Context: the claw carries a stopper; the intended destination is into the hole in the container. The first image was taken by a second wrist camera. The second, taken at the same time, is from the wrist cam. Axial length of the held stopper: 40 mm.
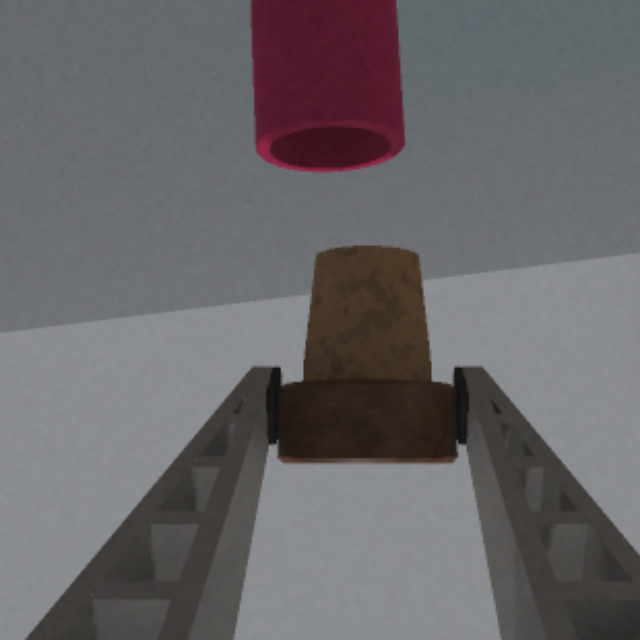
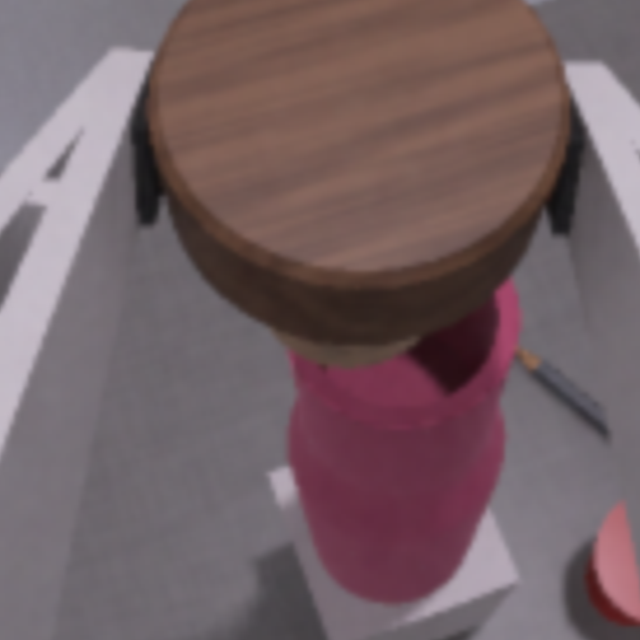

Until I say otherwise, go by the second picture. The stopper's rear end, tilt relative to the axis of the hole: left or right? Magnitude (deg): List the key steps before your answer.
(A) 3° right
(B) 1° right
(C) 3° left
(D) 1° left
Tip at [347, 280]
30 mm back along its center line: [356, 148]
If it were straight, that would be at [338, 148]
The difference has a component of 18.3 px right
At about 11.31 px/mm, that's 18.3 / 11.31 = 1.6 mm
Its rear end leans asin(1.6 / 30) = 3° that way, so its tip points left
Answer: A
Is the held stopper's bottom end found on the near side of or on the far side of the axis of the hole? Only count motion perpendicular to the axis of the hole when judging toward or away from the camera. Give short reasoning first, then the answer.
The second picture: tip at [347, 280], hole at [401, 314]
The first picture: tip at [367, 257], hole at [330, 149]
Let g be the gap along the axis, d the offset away from the second picture's camera, and s the offset to the right in the second picture
s ≈ -6.5 mm
In the second picture it looks 3.6 mm out along the axis: 0.36 g + 0.93 d + 0.05 s = 3.6
In the first picture it looks 21.6 mm out along the axis: 0.94 g + 0.33 d + 0.01 s = 21.6
Solving: g = 25.0 mm, d = -5.4 mm
Answer: Near side
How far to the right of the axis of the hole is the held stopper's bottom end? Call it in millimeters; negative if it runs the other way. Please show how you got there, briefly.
Tip at [347, 280], hole at [401, 314]
Gap along the axis ≈ 25.0 mm
Pushed straight in, it lands at [352, 354]
Its miss has a component of 49.6 px left
Scale that way ≈ 7.66 px/mm
Offset = 49.6 / 7.66 = 6.5 mm
Answer: -6.5
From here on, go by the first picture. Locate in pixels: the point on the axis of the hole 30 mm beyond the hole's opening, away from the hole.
[337, 288]
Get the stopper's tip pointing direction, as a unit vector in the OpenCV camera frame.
[0.00, -0.99, 0.16]
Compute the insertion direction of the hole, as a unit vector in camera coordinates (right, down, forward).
[-0.05, -0.99, 0.16]
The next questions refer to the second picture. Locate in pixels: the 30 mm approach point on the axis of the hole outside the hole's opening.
[405, 215]
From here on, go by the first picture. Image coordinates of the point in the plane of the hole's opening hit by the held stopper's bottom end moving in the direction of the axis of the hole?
[360, 138]
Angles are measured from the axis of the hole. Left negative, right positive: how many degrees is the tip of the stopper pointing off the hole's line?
3°
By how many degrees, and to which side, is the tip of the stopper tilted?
3° to the right
